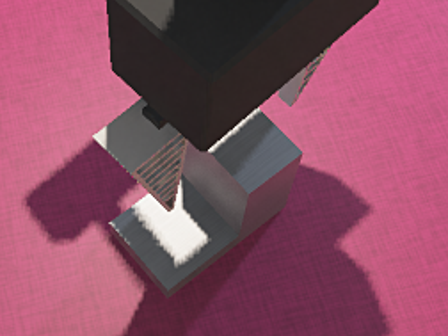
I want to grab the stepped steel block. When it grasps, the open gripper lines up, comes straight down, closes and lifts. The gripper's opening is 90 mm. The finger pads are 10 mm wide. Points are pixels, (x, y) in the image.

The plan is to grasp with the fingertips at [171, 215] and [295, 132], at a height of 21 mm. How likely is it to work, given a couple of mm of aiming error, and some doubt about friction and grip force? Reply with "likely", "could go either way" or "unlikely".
likely
